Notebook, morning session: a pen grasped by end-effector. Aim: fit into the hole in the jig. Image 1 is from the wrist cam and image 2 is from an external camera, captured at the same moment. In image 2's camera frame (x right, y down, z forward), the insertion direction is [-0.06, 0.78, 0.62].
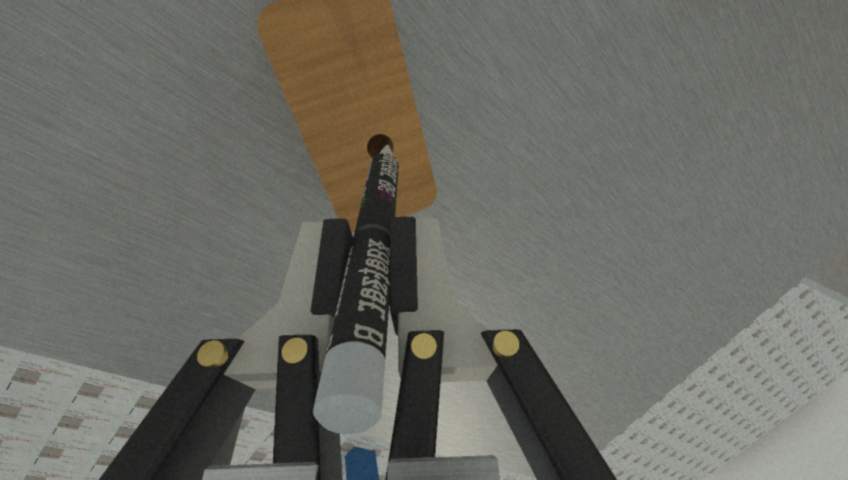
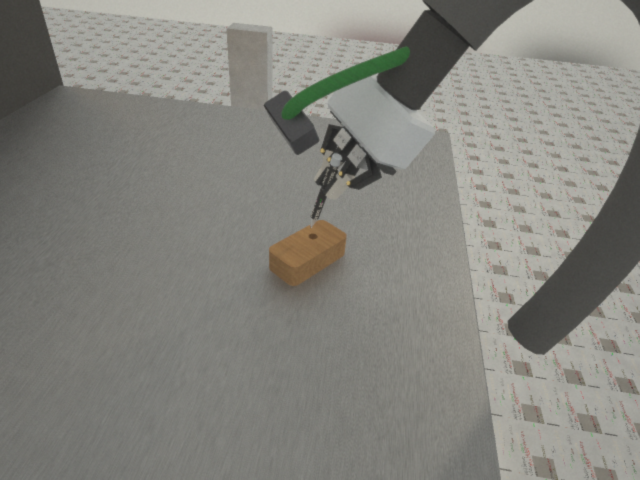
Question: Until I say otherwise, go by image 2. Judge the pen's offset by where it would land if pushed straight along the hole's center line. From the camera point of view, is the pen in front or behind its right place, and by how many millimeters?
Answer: In front, 1.1 mm

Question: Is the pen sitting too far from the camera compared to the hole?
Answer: No

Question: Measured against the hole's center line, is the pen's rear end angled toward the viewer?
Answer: yes

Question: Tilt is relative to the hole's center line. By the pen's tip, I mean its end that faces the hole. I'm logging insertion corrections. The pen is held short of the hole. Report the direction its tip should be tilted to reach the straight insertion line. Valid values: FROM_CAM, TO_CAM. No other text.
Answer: TO_CAM

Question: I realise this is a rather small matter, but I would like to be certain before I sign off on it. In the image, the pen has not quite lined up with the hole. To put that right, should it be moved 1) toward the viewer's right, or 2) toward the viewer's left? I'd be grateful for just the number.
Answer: 1

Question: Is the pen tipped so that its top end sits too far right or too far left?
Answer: right

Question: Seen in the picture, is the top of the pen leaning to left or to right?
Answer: right
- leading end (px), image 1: (387, 145)
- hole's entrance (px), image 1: (380, 147)
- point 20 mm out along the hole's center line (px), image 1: (388, 160)
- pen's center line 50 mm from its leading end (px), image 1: (377, 210)
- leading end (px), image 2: (310, 228)
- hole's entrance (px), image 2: (313, 236)
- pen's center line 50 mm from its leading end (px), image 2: (321, 198)
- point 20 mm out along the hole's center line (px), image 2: (313, 223)
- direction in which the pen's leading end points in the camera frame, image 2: [-0.27, 0.66, 0.70]
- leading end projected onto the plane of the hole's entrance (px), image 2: (309, 236)
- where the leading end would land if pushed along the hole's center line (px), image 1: (382, 138)
